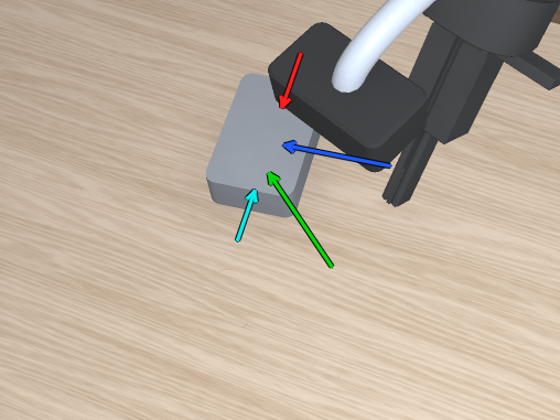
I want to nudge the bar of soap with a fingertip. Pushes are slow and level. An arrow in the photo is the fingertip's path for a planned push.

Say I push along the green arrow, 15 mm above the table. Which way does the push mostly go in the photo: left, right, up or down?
up

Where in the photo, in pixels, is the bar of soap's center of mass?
[268, 143]

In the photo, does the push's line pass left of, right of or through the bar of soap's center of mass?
Left of it

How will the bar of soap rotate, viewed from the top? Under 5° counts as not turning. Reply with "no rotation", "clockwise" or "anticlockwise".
clockwise
